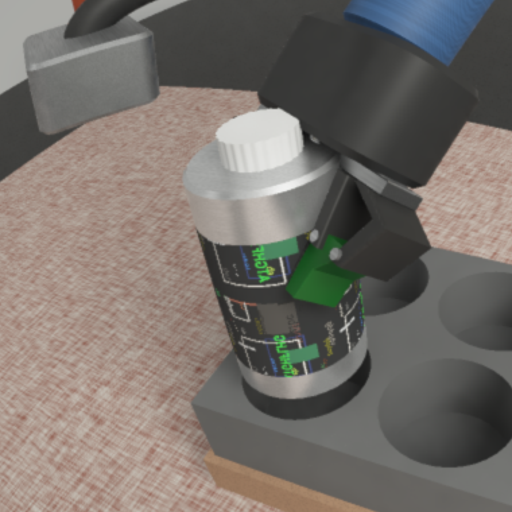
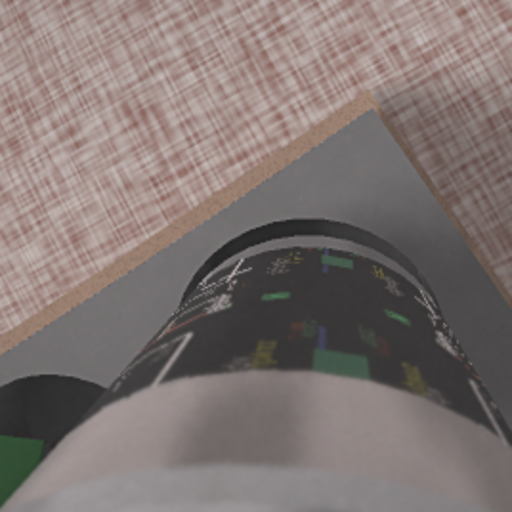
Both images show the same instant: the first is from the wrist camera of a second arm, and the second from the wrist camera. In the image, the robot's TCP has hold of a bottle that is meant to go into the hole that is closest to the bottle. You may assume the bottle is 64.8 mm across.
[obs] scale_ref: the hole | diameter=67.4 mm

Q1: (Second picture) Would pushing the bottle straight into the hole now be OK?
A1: Yes. It's lined up and straight, so guide it straight in.
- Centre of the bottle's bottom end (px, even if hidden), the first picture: (303, 352)
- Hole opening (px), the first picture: (305, 368)
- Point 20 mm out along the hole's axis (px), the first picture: (299, 340)
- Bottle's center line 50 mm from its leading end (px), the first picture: (285, 272)
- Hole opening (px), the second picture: (308, 352)
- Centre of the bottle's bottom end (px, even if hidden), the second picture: (310, 370)
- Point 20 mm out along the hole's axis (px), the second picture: (305, 381)
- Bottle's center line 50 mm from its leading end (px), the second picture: (301, 472)
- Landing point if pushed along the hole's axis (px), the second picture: (312, 356)
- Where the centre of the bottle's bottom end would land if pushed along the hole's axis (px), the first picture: (306, 366)
